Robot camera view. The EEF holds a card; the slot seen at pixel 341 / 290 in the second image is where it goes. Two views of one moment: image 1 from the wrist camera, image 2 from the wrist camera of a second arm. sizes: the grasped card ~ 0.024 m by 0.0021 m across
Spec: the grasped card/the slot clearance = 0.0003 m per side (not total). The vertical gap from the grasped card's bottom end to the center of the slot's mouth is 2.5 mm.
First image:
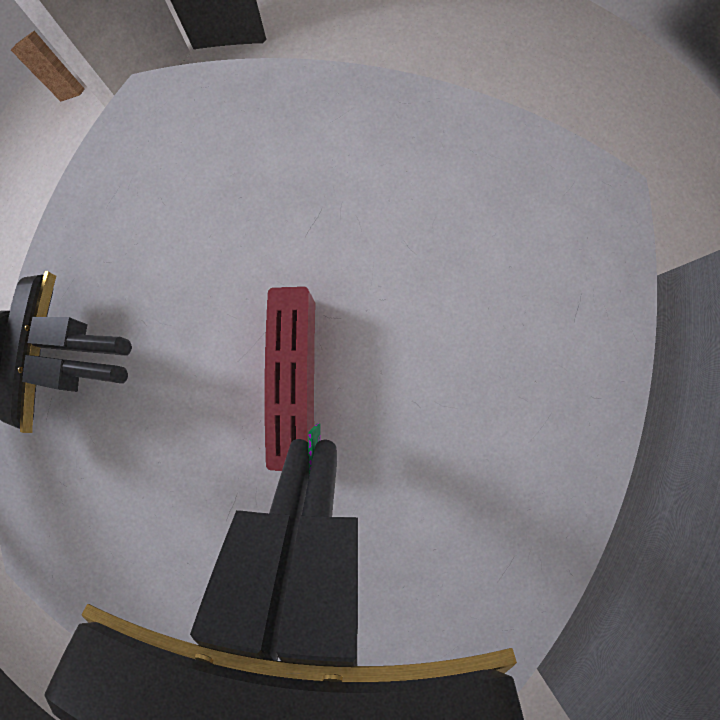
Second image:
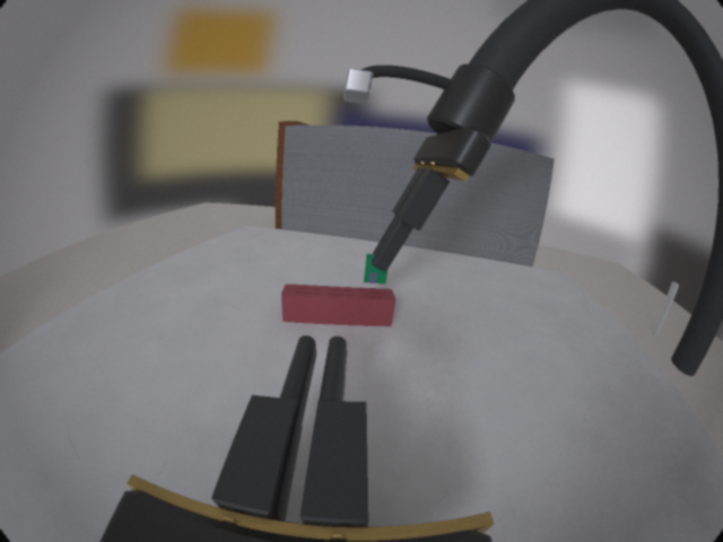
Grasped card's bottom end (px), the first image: (318, 443)
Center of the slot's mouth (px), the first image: (293, 383)
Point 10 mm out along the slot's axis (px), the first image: (289, 383)
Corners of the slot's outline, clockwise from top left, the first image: (291, 362), (295, 362), (295, 404), (291, 404)
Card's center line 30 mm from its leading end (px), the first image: (311, 455)
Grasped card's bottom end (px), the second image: (374, 283)
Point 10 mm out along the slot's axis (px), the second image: (341, 281)
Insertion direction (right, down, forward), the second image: [-0.08, 0.93, 0.37]
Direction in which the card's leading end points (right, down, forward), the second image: [-0.10, 0.93, 0.36]
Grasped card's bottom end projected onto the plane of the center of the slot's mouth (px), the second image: (374, 285)
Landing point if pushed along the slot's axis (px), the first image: (319, 443)

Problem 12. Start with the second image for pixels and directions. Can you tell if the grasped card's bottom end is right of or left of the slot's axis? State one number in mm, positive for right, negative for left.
+33.6

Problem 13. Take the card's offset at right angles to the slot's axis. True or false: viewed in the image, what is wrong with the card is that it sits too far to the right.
True

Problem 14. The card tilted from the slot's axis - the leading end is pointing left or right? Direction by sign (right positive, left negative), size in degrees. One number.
-1

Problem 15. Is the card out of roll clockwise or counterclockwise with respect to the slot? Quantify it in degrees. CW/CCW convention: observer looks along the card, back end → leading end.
0 deg

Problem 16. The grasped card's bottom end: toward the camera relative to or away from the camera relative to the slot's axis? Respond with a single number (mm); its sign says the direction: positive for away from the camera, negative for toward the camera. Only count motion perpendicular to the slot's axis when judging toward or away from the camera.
+18.4
